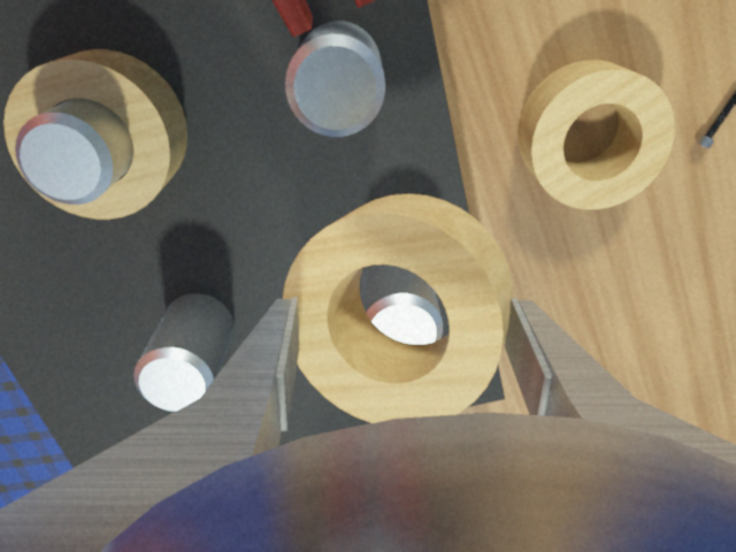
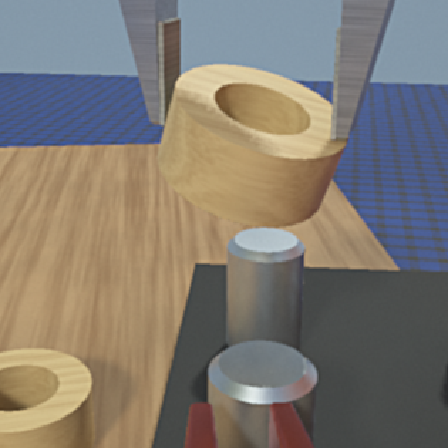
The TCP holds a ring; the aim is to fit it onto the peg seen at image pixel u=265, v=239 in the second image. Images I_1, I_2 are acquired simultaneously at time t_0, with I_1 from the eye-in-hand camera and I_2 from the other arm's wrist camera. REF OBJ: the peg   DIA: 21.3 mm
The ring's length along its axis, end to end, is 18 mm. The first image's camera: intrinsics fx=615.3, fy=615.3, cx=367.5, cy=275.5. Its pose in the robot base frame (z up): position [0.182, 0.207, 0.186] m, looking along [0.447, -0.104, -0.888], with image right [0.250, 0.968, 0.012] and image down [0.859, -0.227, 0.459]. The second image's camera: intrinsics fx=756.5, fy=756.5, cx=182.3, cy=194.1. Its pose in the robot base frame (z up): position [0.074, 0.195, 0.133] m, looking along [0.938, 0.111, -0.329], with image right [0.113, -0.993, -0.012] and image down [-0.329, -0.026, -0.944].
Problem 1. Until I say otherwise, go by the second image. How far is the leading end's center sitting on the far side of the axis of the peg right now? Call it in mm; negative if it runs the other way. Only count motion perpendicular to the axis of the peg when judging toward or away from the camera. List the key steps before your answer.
The second image: leading end at (240, 174), peg at (265, 239)
The first image: leading end at (411, 292), peg at (402, 333)
Let g be the gap along the axis, d the offset away from the second image's camera, and s the offset to the right in the second image
s ≈ -6.7 mm
In the second image it looks 14.8 mm out along the axis: 0.92 g + 0.38 d + 0.01 s = 14.8
In the first image it looks -7.9 mm out along the axis: 0.54 g + 0.83 d + 0.12 s = -7.9
Solving: g = 26.9 mm, d = -26.1 mm
Answer: -26.1
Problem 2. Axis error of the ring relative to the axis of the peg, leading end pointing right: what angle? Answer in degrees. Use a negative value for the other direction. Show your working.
Leading end at (240, 174)
10 mm back along its center line: (252, 138)
If it were straight, that would be at (240, 132)
The difference has a component of 11.9 px right
At about 4.45 px/mm, that's 11.9 / 4.45 = 2.7 mm
Its rear end leans asin(2.7 / 10) = 16° that way, so its leading end points left
Answer: -16
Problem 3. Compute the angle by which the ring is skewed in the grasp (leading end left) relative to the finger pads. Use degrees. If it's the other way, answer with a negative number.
19
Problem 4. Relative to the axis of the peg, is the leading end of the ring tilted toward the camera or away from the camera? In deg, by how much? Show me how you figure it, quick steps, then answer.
If it were straight, the ring would be seen about 72° from end-on
It's seen about 59° from end-on
Its rear end leans 72 - 59 = 13° toward the camera, so its leading end points away from the camera
Answer: Away, 13 degrees
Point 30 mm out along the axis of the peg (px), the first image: (411, 410)
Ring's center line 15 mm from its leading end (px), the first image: (391, 319)
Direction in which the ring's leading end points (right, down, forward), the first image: [0.31, -0.29, 0.90]
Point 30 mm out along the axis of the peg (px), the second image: (268, 133)
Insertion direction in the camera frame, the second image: [0.01, 0.94, 0.33]
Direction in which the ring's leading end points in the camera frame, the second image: [-0.23, 0.80, 0.55]
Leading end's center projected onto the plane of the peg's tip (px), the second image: (238, 280)
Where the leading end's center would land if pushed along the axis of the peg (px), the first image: (403, 237)
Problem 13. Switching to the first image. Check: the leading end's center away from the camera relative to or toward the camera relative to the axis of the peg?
Toward
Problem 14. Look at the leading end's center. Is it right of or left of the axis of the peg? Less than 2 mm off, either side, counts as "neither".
Right
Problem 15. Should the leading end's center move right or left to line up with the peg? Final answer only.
Left
